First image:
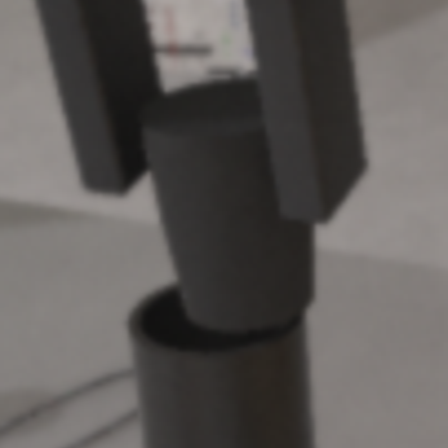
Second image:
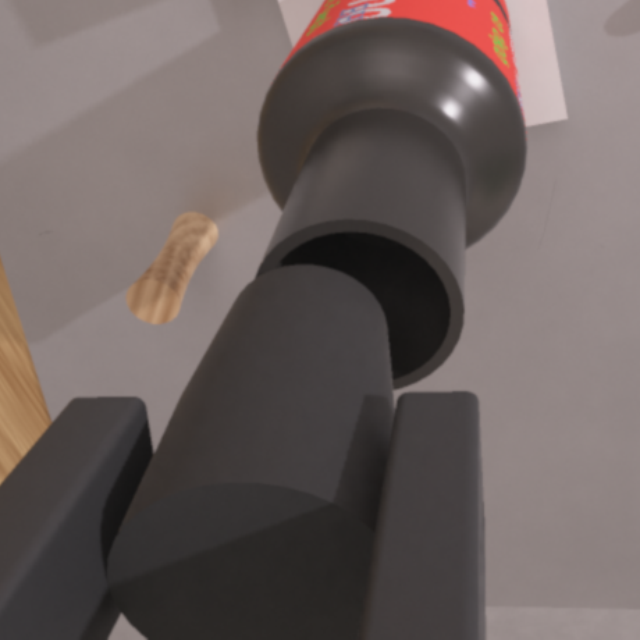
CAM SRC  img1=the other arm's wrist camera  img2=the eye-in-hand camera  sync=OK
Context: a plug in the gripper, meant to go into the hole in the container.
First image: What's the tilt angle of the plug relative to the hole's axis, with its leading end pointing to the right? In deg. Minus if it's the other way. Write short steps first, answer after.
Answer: Leading end at x=251, y=300
30 mm back along its center line: x=229, y=140
If it were straight, that would be at x=237, y=142
The difference has a component of 7.6 px to the left
At about 6.24 px/mm, that's 7.6 / 6.24 = 1.2 mm
Its back end leans asin(1.2 / 30) = 2° that way, so its leading end points to the right
Final answer: +2
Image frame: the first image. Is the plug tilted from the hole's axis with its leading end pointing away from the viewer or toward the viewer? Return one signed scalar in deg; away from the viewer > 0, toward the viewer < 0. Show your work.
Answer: Leading end at x=251, y=300
30 mm back along its center line: x=229, y=140
If it were straight, that would be at x=237, y=142
The difference has a component of 2.4 px away from the viewer
At about 2.36 px/mm, that's 2.4 / 2.36 = 1.0 mm
Its back end leans asin(1.0 / 30) = 2° that way, so its leading end points toward the viewer
Final answer: -2
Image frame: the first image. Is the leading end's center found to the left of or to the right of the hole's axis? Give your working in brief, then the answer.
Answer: Leading end at x=251, y=300, hole at x=217, y=313
Gap along the axis ≈ 3.4 mm
Pushed straight in, it lands at x=252, y=317
Its miss has a component of 34.5 px to the right
Scale that way ≈ 5.94 px/mm
Offset = 34.5 / 5.94 = 5.8 mm
Final answer: right
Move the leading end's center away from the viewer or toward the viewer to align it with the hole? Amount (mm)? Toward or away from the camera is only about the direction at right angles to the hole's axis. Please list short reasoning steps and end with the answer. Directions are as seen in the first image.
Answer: The first image: leading end at x=251, y=300, hole at x=217, y=313
The second image: leading end at x=308, y=330, hole at x=357, y=311
Let g be the gap along the axis, d the offset away from the first image's camera, and s the offset to the right in the first image
s ≈ 5.8 mm
In the first image it looks 1.6 mm out along the axis: 0.87 g + 0.48 d - 0.01 s = 1.6
In the second image it looks -6.1 mm across the axis (right is positive): 0.71 d - 0.7 s = -6.1
Solving: g = 3.5 mm, d = -2.9 mm
Final answer: 2.9 mm away
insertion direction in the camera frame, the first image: [-0.02, 0.91, 0.41]
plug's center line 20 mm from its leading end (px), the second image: x=283, y=447
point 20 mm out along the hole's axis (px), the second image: x=334, y=420
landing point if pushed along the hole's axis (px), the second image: x=312, y=314
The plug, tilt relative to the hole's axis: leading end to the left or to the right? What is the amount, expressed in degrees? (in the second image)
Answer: 3° left
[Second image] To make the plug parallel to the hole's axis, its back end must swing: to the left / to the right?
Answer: left
